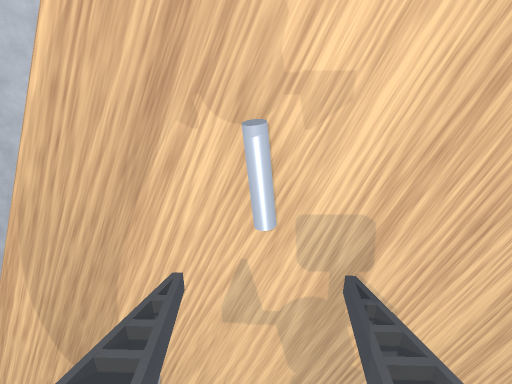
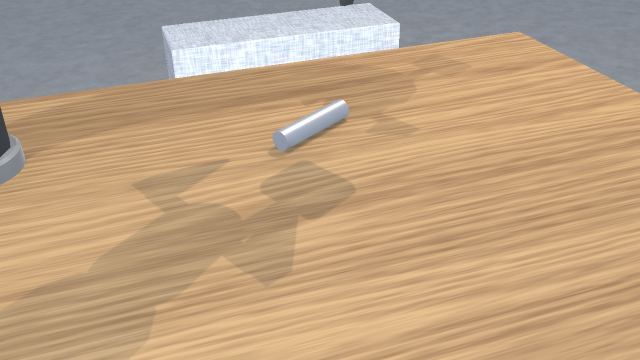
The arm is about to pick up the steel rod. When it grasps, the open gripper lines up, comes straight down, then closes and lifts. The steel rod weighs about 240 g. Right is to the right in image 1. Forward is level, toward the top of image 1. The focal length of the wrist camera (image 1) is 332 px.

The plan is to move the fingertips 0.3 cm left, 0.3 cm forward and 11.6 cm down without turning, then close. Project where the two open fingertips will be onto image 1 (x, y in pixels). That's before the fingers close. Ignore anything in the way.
(211, 180) and (310, 182)

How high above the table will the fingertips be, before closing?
2.5 cm

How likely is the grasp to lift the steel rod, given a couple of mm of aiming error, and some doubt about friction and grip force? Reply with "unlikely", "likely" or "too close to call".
unlikely

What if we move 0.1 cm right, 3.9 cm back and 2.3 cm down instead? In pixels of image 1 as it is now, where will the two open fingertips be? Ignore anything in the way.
(199, 304) and (330, 307)

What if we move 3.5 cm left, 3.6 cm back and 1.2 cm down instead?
(134, 313) and (270, 316)

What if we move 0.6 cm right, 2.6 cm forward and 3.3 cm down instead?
(202, 204) and (347, 206)

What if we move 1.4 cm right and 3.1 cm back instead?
(214, 325) and (363, 329)
